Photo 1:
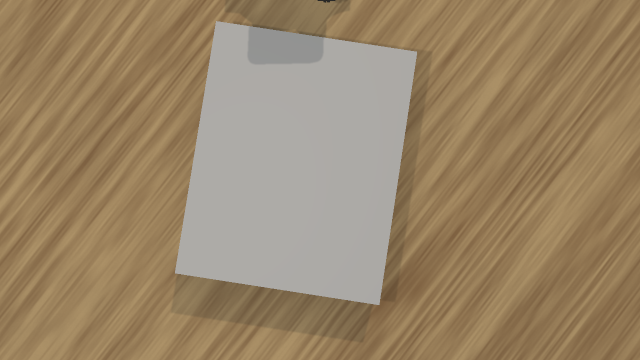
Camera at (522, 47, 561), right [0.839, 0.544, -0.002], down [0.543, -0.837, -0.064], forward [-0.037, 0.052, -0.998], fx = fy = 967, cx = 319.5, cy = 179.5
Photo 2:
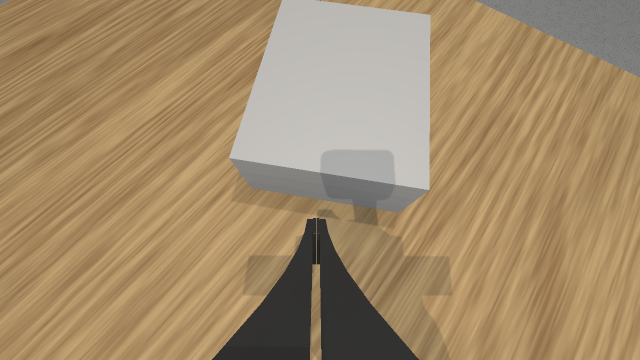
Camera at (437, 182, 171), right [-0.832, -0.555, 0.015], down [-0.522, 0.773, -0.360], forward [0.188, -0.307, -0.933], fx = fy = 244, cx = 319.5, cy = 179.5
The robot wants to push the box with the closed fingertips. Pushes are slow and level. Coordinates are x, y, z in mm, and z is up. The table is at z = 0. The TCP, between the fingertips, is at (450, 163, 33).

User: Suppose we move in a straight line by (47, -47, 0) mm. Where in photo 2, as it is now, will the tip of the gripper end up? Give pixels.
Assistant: (296, 131)

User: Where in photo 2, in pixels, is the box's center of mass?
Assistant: (340, 102)

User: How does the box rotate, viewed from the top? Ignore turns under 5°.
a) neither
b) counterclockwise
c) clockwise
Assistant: c

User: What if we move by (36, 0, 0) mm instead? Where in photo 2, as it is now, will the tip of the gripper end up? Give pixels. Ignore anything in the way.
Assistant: (266, 197)

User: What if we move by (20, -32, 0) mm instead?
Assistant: (318, 171)
